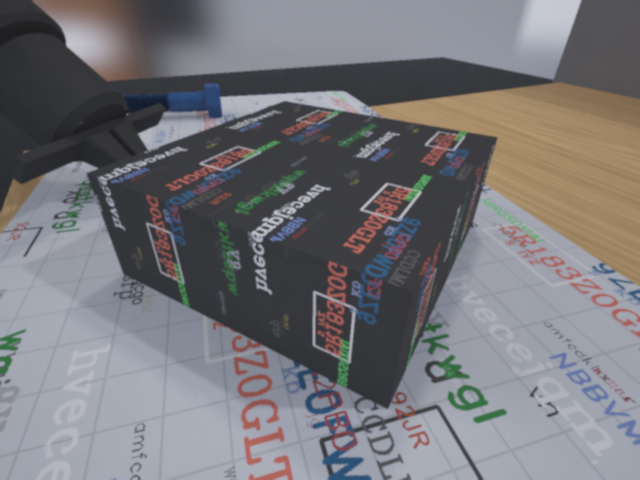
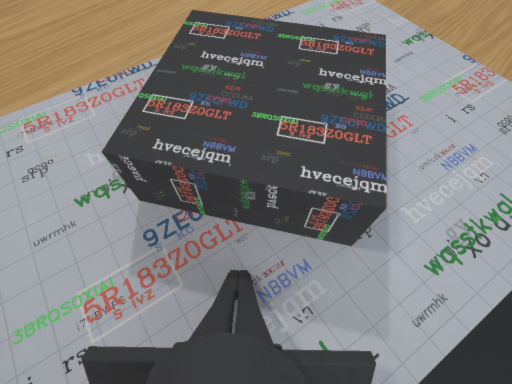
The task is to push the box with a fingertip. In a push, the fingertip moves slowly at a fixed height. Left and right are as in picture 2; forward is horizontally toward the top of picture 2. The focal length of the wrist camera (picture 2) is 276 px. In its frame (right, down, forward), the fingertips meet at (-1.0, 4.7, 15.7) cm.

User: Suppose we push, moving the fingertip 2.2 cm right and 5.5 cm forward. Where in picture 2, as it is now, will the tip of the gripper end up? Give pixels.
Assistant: (274, 190)

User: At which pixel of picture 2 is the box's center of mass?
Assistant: (264, 116)

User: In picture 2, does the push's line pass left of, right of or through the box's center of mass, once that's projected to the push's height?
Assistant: Right of it

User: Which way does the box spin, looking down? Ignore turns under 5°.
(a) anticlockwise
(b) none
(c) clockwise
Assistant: a

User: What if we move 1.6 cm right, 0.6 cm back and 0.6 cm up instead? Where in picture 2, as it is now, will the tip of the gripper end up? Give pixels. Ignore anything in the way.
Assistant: (267, 284)
